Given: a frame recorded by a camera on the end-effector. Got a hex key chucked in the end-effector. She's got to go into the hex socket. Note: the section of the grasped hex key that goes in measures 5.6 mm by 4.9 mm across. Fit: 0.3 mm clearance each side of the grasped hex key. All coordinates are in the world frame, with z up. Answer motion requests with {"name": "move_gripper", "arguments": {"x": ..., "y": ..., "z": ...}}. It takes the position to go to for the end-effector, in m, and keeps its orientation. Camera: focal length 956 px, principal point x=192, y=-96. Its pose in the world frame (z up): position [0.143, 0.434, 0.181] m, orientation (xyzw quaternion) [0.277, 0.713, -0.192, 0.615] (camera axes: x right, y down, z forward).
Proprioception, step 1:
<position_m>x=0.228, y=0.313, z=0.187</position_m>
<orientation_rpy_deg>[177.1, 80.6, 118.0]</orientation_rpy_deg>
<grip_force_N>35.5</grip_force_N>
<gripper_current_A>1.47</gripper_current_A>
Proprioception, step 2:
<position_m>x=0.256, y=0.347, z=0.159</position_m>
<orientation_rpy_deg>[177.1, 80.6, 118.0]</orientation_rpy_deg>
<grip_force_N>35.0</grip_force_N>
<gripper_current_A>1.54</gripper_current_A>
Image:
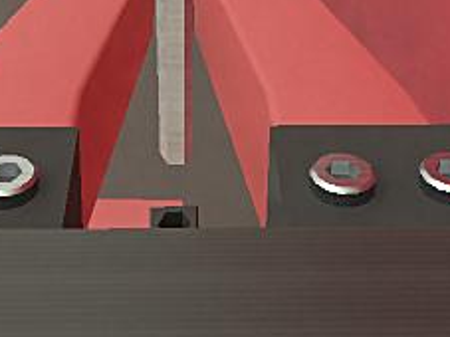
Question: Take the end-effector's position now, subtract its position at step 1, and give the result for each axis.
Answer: x=0.028, y=0.034, z=-0.028

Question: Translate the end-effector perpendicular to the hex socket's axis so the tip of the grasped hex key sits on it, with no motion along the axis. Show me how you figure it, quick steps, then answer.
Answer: Now at x=0.256, y=0.347, z=0.159
Move by x=0.000, y=0.001, z=0.001
x: 0.256 + 0.000 = 0.256
y: 0.347 + 0.001 = 0.348
z: 0.159 + 0.001 = 0.160
=> {"name": "move_gripper", "arguments": {"x": 0.256, "y": 0.348, "z": 0.160}}
